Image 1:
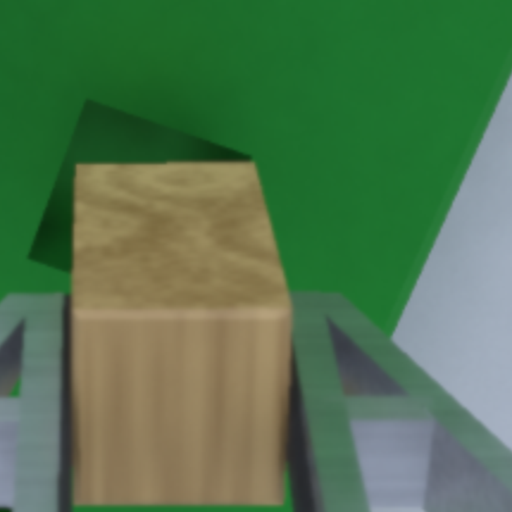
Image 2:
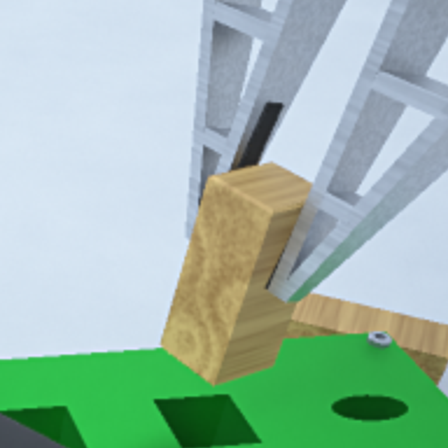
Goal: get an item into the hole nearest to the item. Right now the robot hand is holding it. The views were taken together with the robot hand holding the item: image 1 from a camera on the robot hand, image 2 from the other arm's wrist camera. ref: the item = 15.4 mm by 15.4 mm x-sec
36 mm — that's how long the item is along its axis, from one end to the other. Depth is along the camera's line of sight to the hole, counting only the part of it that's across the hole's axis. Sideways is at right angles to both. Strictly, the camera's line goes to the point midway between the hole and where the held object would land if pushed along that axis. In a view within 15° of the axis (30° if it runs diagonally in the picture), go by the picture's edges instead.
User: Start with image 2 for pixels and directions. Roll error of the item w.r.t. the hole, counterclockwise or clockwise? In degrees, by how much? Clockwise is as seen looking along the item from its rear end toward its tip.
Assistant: Counterclockwise, 20°
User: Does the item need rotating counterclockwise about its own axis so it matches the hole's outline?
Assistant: No
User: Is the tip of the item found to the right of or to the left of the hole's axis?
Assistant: Left
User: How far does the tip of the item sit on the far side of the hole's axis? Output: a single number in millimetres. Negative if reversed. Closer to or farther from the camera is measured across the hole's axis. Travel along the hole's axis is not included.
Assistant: 0.5
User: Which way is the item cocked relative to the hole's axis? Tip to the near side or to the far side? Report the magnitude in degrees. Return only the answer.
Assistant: Near side, 1°
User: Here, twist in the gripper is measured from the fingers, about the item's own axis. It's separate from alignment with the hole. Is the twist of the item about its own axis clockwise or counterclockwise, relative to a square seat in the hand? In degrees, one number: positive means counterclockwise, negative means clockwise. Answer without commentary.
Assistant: 0
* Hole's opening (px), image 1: (138, 208)
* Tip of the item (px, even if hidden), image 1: (163, 245)
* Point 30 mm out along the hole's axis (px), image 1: (149, 310)
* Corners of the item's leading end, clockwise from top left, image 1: (82, 168), (247, 166), (242, 320), (82, 321)
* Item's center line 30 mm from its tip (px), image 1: (176, 377)
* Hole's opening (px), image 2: (206, 420)
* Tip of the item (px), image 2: (214, 357)
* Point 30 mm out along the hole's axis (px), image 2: (244, 294)
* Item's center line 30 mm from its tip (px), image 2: (261, 218)
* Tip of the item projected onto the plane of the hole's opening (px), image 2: (197, 417)
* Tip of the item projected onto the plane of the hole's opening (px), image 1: (156, 200)
